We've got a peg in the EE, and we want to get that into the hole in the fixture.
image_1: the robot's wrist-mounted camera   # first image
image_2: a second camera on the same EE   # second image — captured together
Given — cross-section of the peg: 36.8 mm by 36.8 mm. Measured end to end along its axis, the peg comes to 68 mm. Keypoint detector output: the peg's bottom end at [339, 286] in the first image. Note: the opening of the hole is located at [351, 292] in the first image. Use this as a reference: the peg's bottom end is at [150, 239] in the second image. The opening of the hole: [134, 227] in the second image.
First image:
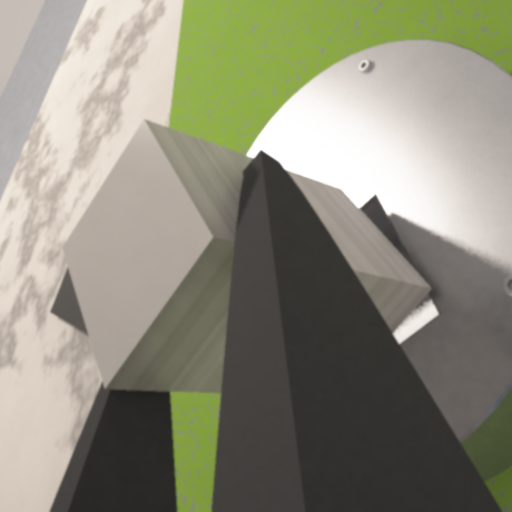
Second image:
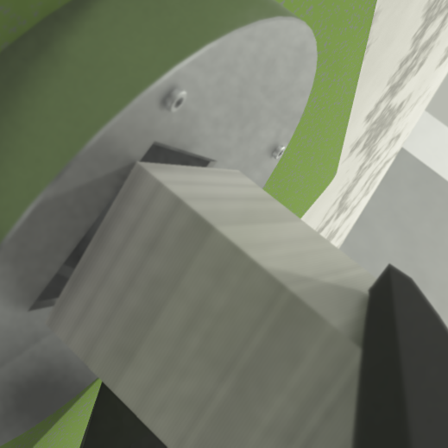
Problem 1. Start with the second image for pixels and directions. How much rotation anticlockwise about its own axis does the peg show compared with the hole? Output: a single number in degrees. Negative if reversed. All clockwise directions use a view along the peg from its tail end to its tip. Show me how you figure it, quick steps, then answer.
Across its tip, its midline runs from [108, 309] to [193, 166]
Matched to the hole, that would run from [98, 310] to [201, 168]
So it's rolled about 10° anticlockwise
Answer: 10
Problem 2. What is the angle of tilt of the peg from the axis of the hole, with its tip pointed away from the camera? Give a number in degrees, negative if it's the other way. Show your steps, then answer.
If it were straight, the peg would be seen about 73° from end-on
It's seen about 63° from end-on
Its tail end leans 73 - 63 = 10° nearer to the camera, so its tip points further from the camera
Answer: 10
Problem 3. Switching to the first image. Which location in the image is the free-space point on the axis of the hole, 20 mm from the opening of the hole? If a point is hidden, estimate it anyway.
[297, 268]
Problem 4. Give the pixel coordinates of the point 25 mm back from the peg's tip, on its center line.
[273, 273]
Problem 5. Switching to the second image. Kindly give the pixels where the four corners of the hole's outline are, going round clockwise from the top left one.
[153, 146], [213, 164], [119, 289], [33, 306]
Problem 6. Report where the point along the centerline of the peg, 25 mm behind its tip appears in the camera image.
[235, 315]
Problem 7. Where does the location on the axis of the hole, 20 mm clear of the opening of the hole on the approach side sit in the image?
[206, 286]
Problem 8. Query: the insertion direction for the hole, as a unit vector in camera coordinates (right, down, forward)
[-0.78, -0.61, 0.15]
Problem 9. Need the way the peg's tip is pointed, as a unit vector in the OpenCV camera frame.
[-0.75, -0.57, 0.33]
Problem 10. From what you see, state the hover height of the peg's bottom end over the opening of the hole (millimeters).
4.3 mm
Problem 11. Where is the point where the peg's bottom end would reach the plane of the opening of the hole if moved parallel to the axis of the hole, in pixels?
[134, 227]
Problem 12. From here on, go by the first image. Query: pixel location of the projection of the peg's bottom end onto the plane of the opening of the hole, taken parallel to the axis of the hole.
[351, 291]
